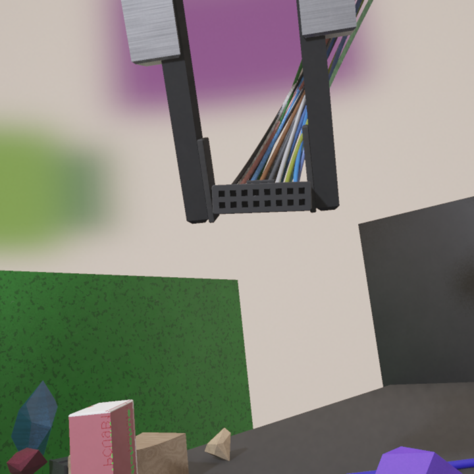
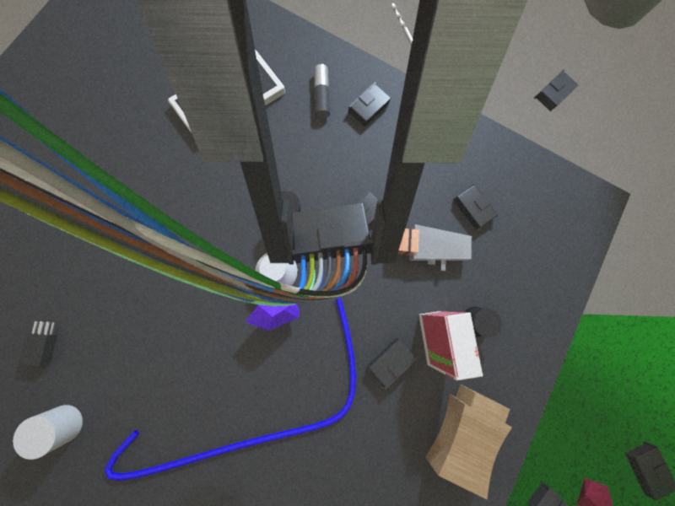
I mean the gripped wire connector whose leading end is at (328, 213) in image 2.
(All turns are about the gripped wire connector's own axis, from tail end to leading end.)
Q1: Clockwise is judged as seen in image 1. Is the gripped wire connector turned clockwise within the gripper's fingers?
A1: Yes
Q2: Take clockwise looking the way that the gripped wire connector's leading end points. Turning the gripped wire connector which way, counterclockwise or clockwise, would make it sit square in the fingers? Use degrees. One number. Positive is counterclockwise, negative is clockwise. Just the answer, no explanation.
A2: -4
